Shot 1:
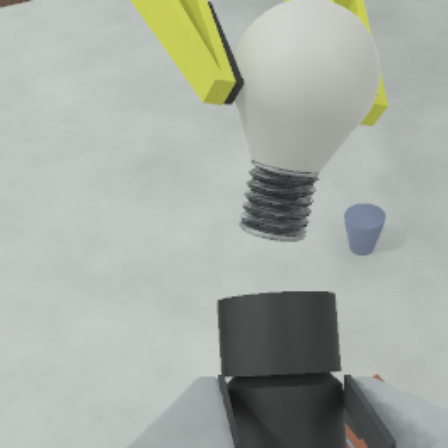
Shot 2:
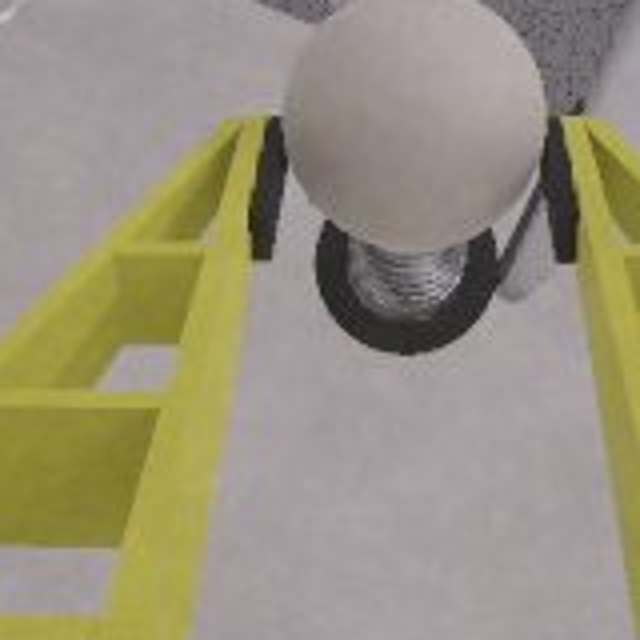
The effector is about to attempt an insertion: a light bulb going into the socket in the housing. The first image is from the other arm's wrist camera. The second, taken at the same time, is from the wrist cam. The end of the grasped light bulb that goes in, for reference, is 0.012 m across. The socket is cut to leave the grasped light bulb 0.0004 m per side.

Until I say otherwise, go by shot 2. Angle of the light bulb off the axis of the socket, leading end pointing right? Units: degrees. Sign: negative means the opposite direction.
-1

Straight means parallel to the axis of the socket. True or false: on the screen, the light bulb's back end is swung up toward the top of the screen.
True

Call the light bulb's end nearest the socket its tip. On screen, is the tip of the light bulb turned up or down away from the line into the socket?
down
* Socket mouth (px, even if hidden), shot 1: (275, 298)
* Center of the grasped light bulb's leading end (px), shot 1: (271, 232)
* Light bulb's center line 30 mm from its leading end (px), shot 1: (309, 52)
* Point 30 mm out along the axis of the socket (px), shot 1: (264, 128)
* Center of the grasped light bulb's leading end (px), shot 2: (407, 261)
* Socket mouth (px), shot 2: (406, 262)
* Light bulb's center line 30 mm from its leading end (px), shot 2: (415, 94)
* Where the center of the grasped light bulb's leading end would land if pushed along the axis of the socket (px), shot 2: (406, 261)
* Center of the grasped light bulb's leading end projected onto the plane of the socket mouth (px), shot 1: (276, 297)

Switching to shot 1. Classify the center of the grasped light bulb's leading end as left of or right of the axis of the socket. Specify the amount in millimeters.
Right, 0.1 mm
